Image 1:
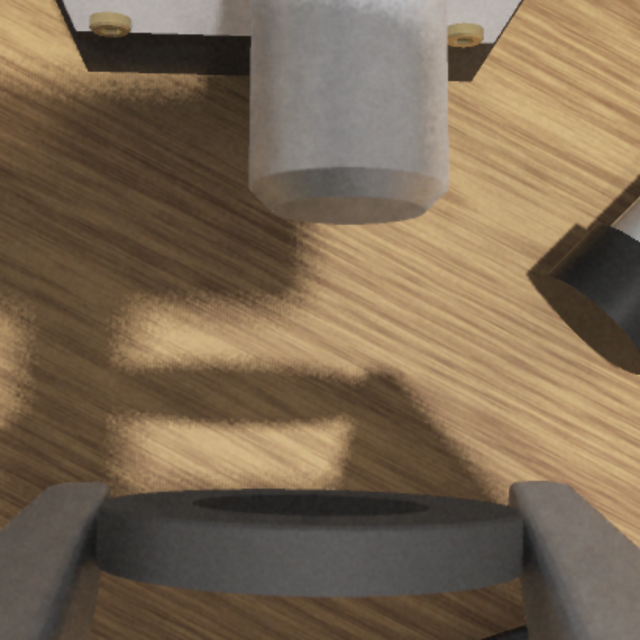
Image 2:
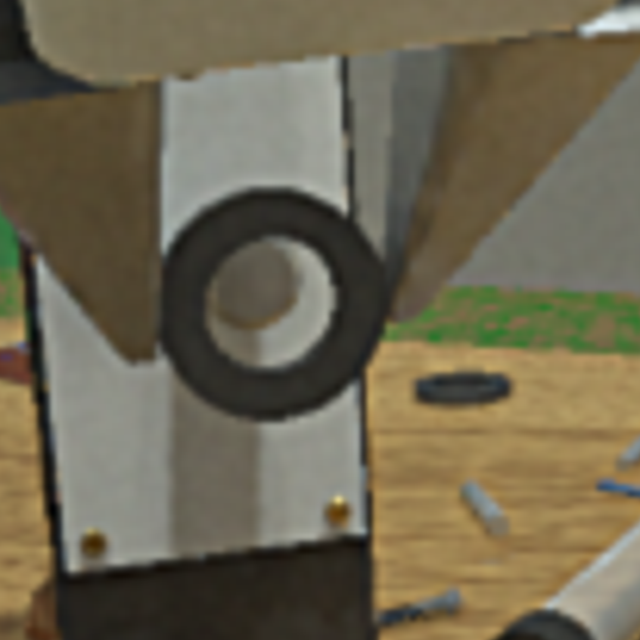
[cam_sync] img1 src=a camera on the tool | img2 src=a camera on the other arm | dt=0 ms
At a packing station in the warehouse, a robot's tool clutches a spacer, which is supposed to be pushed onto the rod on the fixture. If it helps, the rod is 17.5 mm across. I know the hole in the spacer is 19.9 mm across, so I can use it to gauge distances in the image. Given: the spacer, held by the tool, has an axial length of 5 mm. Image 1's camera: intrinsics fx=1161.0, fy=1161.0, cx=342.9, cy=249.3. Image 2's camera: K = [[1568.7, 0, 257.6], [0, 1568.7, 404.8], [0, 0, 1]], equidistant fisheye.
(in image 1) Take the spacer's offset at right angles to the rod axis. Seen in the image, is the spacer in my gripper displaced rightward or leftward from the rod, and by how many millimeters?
Leftward, 3 mm

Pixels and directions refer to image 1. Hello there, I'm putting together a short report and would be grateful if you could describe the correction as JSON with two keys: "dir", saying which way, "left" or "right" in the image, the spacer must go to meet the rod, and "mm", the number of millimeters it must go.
{"dir": "right", "mm": 3}

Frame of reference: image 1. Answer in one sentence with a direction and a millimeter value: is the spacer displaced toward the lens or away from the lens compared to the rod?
It is displaced 1 mm toward the lens.

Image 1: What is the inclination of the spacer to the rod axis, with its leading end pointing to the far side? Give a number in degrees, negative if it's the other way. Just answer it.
-1

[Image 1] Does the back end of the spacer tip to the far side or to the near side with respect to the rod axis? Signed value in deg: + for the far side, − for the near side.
1
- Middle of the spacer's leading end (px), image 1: (311, 504)
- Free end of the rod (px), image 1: (348, 211)
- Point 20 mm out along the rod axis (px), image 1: (348, 442)
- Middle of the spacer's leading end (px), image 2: (267, 301)
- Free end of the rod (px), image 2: (254, 280)
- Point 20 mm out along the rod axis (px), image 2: (281, 300)
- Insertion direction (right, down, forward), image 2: [-0.20, -0.22, 0.95]
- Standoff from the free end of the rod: 25 mm
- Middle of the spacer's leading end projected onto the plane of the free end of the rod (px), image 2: (235, 276)
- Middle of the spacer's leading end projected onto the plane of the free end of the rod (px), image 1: (313, 208)
